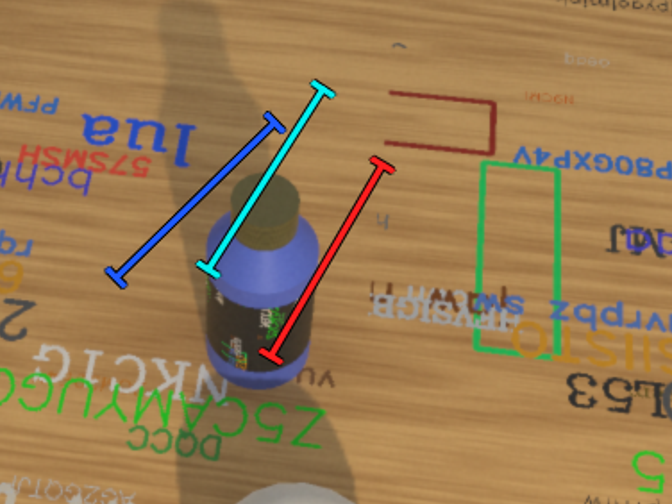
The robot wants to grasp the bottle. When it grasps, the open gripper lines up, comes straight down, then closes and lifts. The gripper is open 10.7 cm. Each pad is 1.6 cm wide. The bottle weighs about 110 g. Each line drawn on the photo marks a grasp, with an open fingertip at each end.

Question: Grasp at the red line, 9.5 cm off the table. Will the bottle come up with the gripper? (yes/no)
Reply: no
